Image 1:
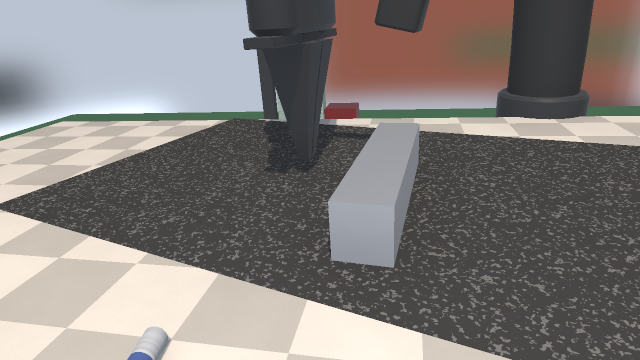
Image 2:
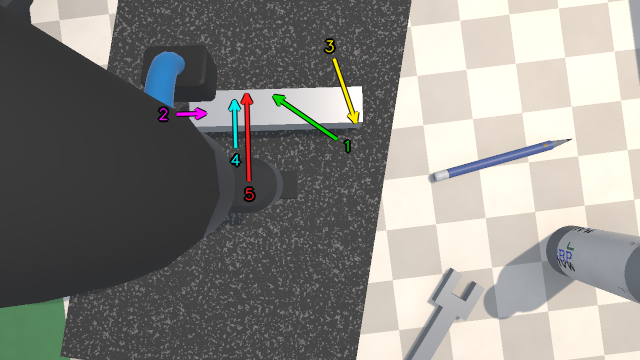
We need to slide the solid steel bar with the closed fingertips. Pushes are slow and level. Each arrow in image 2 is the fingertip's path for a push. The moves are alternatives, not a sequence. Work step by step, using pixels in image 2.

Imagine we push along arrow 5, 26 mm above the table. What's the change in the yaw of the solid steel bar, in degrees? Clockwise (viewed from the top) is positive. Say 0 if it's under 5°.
Center of mass: (278, 110)
Path: (248, 180) to (246, 94)
Looking along the push, its line passes 25 mm left of the center of mass.
Pushing on the left turns it clockwise.
Answer: 23

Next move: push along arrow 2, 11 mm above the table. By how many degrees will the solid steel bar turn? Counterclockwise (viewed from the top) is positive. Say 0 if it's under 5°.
Center of mass: (278, 110)
Path: (177, 114) to (204, 113)
The line of the push goes through the center of mass.
That leaves almost no lever to turn it.
Answer: 0
